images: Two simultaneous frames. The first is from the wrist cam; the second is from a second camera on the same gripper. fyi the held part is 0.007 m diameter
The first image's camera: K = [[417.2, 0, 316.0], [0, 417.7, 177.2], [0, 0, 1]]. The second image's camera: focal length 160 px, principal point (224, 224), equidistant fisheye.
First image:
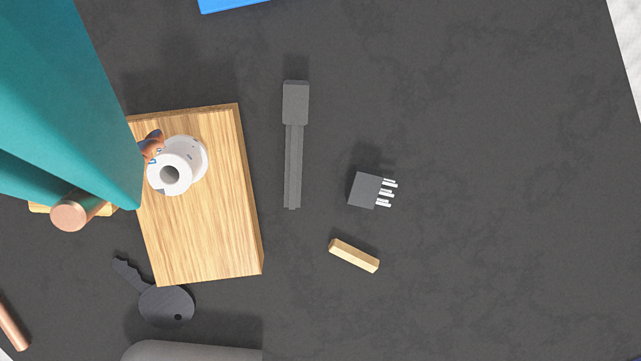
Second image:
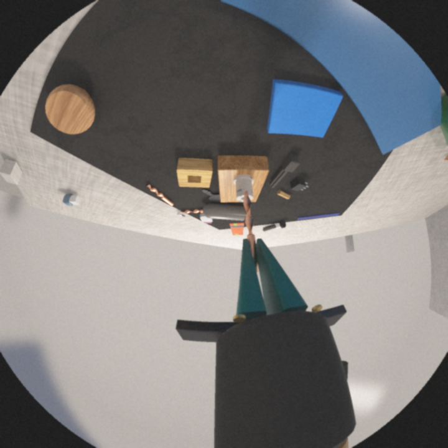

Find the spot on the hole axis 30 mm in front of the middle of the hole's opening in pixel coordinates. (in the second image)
(246, 228)

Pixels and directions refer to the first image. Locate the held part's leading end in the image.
(159, 138)

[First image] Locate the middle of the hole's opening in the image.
(169, 175)

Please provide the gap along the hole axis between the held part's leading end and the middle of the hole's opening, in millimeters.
0.2 mm

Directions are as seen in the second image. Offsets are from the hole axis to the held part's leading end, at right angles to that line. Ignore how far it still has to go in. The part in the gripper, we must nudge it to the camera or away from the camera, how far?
Away from the camera, 14.0 mm.

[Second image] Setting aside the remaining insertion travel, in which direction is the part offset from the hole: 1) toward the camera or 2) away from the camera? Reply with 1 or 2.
1

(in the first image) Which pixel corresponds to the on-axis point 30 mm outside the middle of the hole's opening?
(140, 206)

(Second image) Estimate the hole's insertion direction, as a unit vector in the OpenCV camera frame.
[-0.01, -0.96, 0.26]

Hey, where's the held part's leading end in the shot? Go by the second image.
(246, 192)

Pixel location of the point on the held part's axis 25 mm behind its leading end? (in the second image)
(249, 219)

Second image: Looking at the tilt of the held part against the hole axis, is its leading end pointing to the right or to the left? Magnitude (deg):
left, 3°

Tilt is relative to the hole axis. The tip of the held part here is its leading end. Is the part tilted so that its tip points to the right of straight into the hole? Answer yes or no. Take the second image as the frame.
no

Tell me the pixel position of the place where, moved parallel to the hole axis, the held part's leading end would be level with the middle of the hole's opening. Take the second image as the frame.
(246, 192)

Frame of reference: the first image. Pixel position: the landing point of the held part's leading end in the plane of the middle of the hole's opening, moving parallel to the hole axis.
(159, 138)

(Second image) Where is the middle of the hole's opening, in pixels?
(244, 198)

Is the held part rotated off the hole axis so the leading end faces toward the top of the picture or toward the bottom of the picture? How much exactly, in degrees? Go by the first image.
0°
